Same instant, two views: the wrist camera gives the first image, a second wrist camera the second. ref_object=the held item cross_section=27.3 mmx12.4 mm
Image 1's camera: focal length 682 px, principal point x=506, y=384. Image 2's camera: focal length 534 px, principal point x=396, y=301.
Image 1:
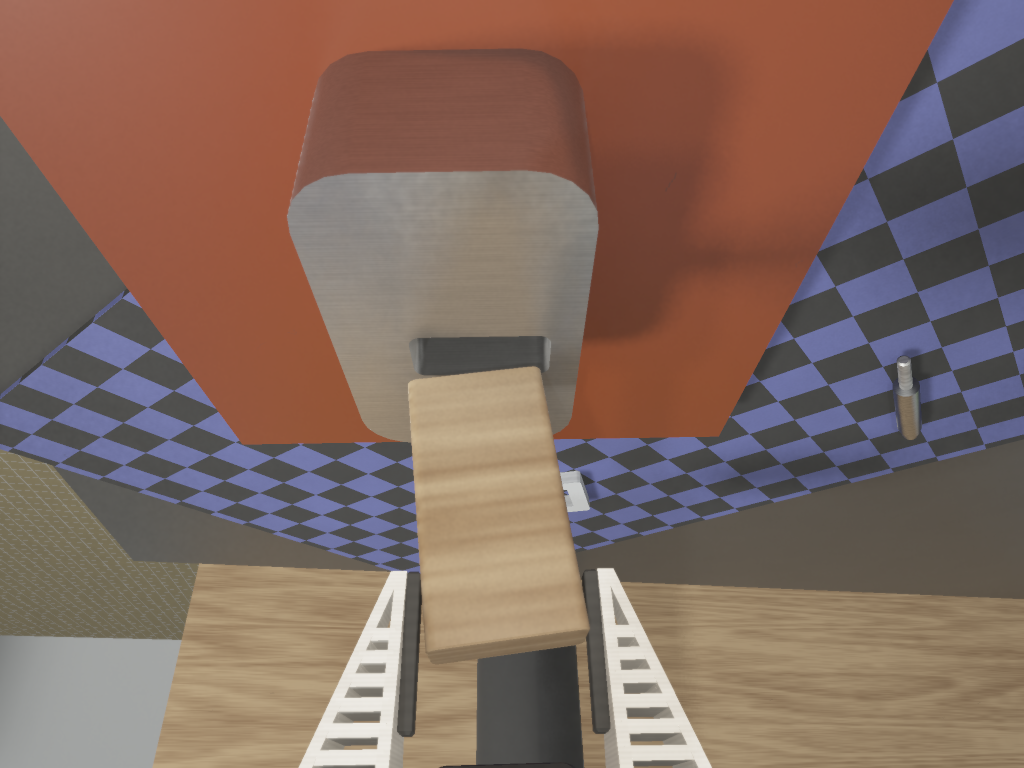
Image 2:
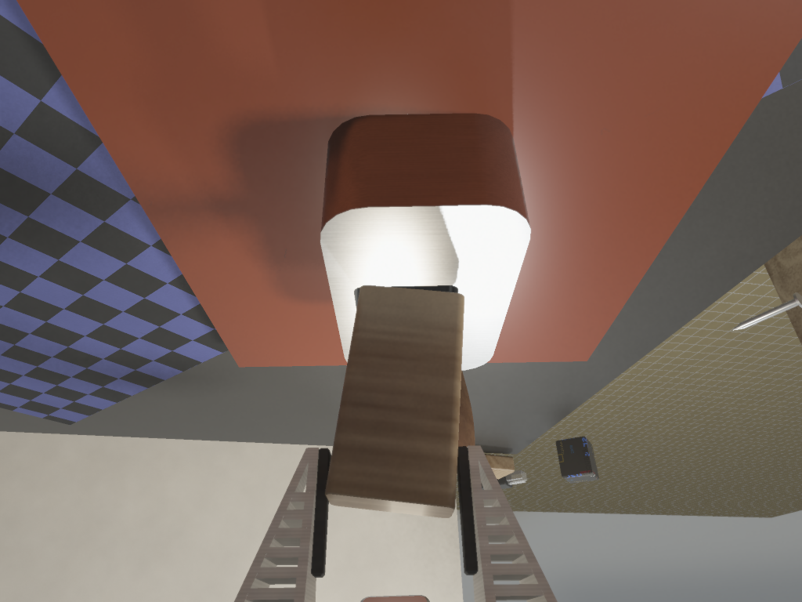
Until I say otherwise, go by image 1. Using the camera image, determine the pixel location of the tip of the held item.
x=475, y=388

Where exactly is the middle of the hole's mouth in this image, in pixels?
x=480, y=356

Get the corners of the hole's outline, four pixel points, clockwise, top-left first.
x=407, y=338, x=551, y=335, x=548, y=373, x=415, y=375

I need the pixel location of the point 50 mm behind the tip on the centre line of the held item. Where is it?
x=506, y=633

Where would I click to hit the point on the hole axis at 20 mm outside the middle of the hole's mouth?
x=480, y=443

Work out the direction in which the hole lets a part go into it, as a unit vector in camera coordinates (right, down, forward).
[-0.01, -0.85, 0.53]

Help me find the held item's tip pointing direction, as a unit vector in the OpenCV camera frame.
[-0.13, -0.84, 0.53]

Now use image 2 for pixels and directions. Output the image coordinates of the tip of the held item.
x=411, y=301

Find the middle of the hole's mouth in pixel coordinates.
x=406, y=299

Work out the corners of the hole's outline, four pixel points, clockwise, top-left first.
x=353, y=286, x=459, y=285, x=455, y=311, x=356, y=313

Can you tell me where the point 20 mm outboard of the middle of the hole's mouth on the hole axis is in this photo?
x=407, y=364

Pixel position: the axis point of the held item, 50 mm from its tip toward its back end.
x=390, y=495

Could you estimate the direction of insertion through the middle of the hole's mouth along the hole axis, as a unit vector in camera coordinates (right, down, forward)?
[-0.01, -0.85, 0.53]

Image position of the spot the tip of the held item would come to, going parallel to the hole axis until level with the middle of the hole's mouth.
x=411, y=288

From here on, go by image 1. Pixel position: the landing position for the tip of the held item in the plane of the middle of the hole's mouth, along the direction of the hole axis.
x=475, y=371

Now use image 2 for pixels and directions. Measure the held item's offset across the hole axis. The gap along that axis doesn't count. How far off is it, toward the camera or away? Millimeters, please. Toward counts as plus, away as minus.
+5.7 mm

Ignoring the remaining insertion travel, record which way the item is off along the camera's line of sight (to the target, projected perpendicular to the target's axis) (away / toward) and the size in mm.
Toward, 5.7 mm

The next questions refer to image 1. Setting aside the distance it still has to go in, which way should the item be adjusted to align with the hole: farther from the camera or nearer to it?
Nearer
